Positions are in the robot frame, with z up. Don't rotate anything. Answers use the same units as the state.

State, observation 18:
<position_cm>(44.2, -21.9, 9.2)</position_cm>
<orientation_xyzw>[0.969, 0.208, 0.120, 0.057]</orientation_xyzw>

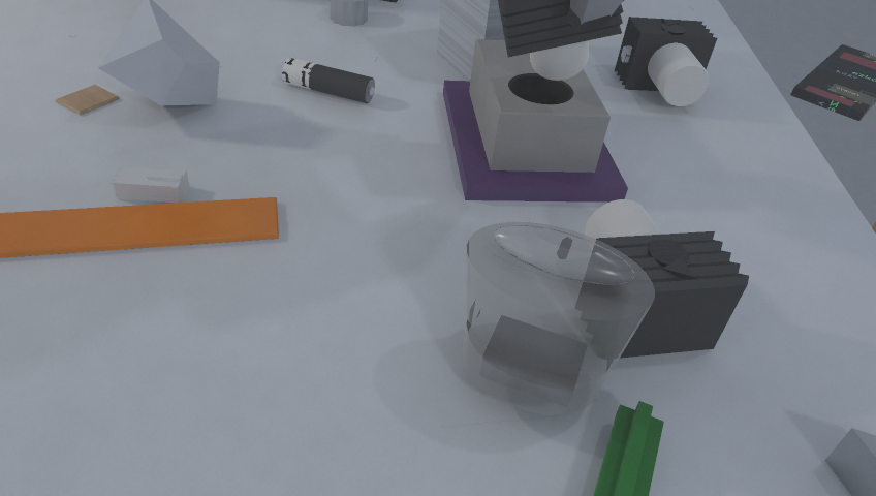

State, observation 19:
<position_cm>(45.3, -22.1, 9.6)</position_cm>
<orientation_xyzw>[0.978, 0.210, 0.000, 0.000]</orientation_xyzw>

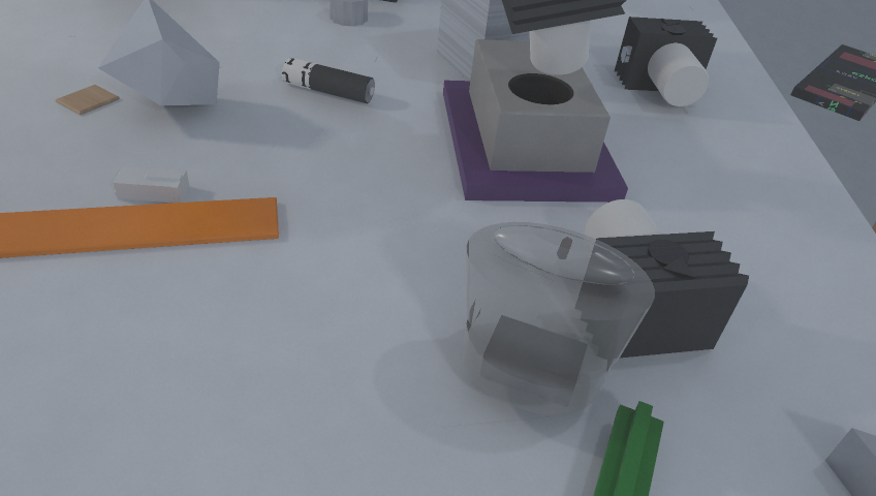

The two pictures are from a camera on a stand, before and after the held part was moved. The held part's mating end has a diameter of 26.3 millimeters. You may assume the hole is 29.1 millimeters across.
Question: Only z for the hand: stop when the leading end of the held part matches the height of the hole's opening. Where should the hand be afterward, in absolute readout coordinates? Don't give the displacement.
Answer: (45.3, -22.1, 8.1)
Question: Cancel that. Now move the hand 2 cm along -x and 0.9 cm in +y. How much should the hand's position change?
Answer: (-2.0, 0.9, 0.0)
